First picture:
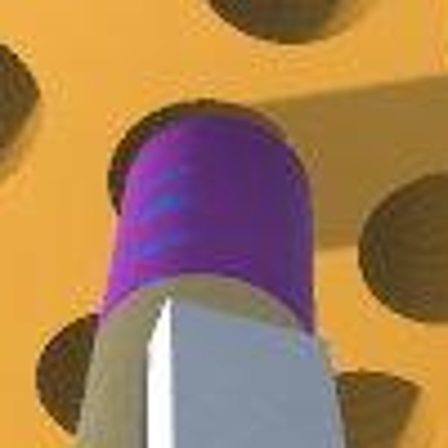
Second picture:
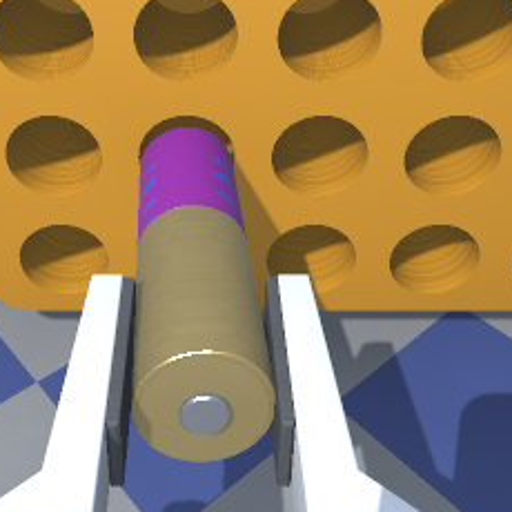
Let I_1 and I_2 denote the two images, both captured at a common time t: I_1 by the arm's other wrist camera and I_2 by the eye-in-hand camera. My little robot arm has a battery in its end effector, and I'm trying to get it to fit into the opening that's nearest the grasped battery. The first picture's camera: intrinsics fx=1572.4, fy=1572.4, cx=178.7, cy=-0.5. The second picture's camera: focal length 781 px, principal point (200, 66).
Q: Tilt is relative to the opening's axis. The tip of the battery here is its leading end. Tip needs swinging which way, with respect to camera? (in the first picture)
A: Toward the camera.
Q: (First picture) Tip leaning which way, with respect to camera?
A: Away from the camera.
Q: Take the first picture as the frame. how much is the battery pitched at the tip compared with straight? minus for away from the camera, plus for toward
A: -5°
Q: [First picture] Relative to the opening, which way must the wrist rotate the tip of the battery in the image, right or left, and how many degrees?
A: Left, 4 degrees
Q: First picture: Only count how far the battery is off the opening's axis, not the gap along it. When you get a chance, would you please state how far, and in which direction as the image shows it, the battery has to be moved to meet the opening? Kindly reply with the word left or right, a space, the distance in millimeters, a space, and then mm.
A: left 1.5 mm
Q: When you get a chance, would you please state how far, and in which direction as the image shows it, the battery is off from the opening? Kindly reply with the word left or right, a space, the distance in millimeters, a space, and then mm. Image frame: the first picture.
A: right 1.5 mm
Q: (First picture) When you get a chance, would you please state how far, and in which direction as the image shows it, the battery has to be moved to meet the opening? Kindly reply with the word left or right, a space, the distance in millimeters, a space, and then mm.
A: left 1.5 mm
